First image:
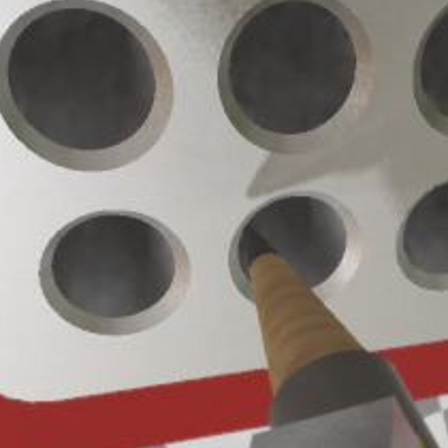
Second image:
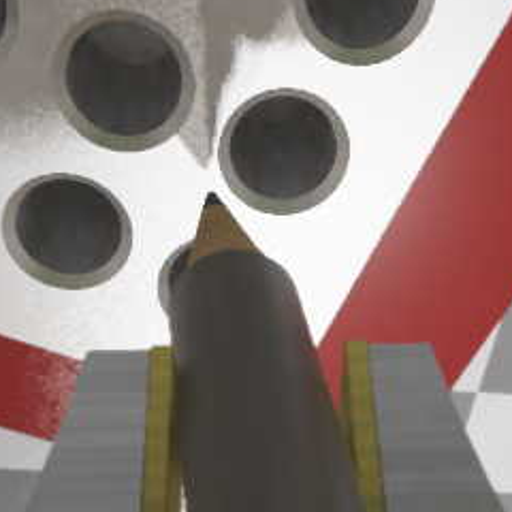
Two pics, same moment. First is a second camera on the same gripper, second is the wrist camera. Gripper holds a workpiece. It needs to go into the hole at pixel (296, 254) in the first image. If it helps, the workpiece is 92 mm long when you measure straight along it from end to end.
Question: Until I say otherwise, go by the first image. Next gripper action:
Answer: Swing the workpiece's tail end 3° closer to the camera, pivoting on its leading end. Shift the workpiece 5 mm right and 12 mm farther from the camera. Then guide it straight in.
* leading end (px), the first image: (248, 230)
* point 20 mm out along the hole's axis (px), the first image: (336, 336)
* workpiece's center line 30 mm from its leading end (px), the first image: (320, 375)
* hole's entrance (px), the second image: (284, 154)
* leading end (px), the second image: (211, 196)
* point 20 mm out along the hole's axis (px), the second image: (296, 210)
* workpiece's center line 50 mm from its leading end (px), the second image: (247, 375)
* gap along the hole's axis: 6 mm
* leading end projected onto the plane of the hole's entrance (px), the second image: (210, 180)
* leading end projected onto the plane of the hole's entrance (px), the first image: (237, 206)
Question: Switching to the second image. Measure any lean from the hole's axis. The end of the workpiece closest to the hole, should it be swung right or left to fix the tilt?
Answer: It should be swung right.
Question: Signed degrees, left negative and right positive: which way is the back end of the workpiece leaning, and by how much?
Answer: +3°
